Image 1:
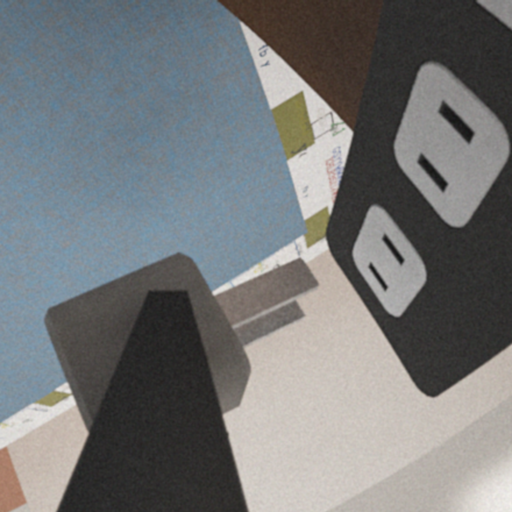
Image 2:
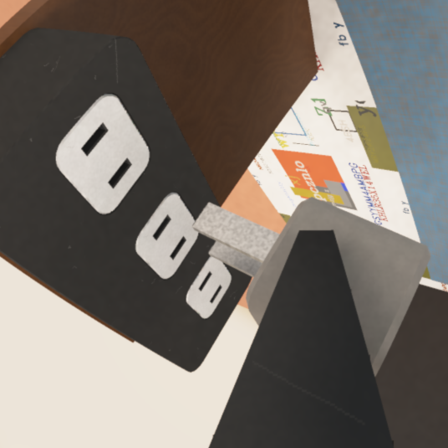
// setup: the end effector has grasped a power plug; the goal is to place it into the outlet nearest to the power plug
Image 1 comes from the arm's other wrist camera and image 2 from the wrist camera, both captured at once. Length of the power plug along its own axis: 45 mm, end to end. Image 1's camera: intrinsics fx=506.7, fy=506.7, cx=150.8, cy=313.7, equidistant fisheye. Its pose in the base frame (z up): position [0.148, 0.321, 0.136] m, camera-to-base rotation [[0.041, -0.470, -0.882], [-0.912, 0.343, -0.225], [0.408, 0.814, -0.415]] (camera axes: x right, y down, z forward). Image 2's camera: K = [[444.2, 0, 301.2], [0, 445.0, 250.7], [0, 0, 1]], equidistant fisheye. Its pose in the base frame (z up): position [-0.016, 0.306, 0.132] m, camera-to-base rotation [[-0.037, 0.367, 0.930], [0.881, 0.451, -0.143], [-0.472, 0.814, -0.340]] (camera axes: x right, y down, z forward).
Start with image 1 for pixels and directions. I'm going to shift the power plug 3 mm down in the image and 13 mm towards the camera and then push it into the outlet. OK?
Not yet. That move goes the wrong way. Tilt the power plug's tail end 3° away from the camera, pivoting on its tip. Shift the power plug 3 mm down in the image and 13 mm away from the camera. Then push it straight in.
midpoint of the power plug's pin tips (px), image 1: (304, 289)
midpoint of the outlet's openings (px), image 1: (385, 263)
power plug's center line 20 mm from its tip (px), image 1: (208, 333)
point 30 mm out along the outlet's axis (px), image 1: (272, 321)
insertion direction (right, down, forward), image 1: [0.90, -0.42, 0.06]
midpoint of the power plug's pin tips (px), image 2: (208, 229)
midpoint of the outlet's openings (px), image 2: (107, 157)
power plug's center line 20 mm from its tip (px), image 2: (288, 267)
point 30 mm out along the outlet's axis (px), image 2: (210, 198)
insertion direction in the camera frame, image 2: [-0.87, -0.37, 0.31]
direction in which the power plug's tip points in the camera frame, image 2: [-0.88, -0.40, 0.26]
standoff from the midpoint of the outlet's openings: 25 mm
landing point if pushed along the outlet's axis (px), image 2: (129, 193)
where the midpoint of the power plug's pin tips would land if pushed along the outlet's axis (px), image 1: (406, 237)
